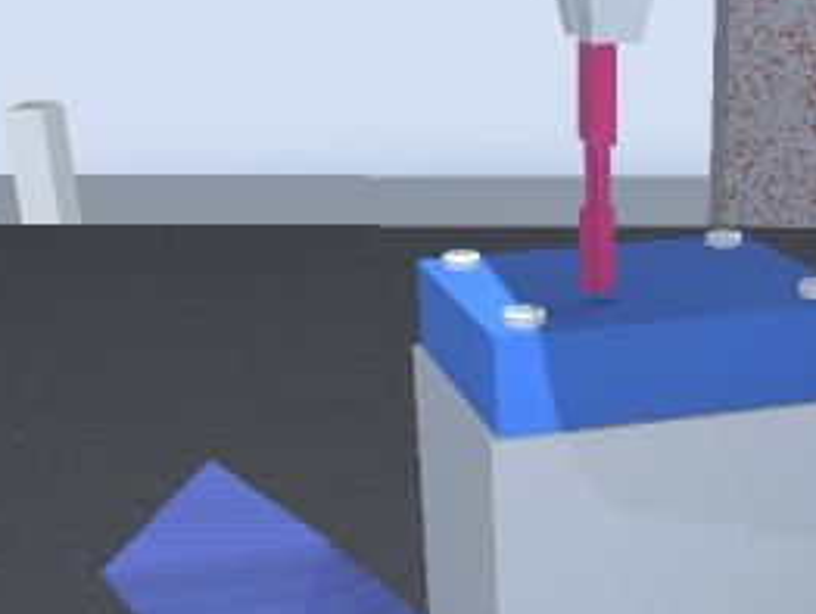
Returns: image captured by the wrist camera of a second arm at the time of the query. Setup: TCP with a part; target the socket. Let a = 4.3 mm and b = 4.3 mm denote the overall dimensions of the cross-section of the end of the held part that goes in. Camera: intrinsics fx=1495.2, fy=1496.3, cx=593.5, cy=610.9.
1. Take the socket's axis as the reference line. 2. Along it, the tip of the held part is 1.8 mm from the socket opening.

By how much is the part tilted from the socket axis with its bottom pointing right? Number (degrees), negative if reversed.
0
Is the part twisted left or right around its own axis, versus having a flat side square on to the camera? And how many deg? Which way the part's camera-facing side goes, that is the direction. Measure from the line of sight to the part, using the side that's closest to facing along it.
Can't tell exactly from this view: probably between 6 deg left and 39 deg right. A closer look or another angle would help.
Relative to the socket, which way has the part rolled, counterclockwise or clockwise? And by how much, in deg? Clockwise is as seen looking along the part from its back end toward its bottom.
Hard to tell from this view: probably between 30 deg clockwise and 15 deg counterclockwise. A closer look or another angle would help.
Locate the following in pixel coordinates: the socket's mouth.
(597, 302)
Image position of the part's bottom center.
(597, 288)
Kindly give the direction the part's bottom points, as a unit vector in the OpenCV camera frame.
[0.00, 0.90, 0.44]
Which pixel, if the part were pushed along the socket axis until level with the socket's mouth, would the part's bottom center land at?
(597, 302)
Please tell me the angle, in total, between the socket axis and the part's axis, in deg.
0
